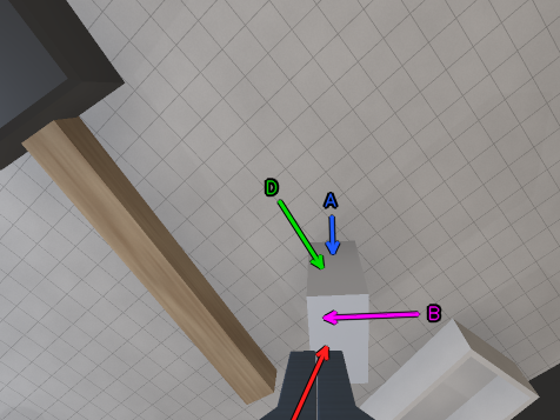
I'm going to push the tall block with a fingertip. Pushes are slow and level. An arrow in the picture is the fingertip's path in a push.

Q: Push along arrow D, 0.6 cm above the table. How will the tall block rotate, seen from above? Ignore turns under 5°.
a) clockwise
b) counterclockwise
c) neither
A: c
